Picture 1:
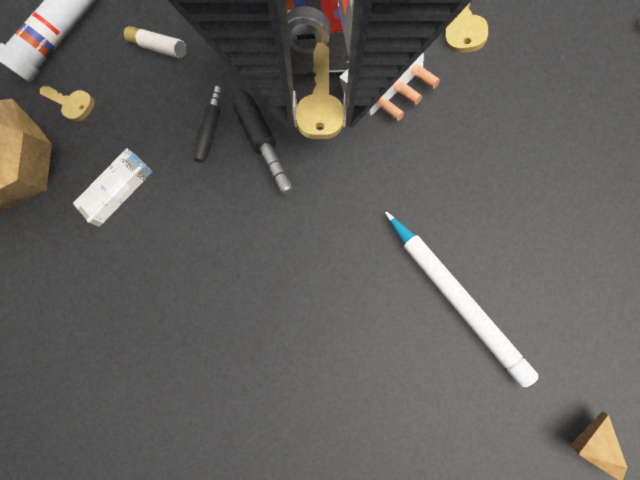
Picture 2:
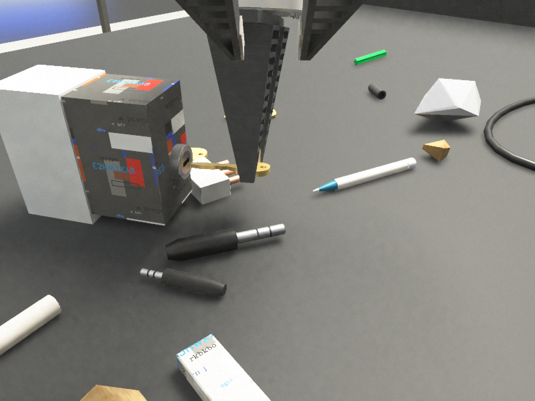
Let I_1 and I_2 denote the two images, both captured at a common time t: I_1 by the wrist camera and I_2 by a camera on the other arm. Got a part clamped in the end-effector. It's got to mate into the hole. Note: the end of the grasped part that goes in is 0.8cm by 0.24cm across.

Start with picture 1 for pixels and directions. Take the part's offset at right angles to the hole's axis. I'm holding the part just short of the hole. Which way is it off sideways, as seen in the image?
Right.

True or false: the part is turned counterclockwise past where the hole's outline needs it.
False

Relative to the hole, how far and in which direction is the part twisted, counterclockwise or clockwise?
It's twisted 13° clockwise.

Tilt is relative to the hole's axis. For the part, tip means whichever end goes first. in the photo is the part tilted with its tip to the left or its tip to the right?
left

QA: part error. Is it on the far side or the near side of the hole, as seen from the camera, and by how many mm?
Far side, 2 mm

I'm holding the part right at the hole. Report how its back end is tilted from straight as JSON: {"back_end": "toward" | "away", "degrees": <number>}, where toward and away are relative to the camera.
{"back_end": "toward", "degrees": 2}
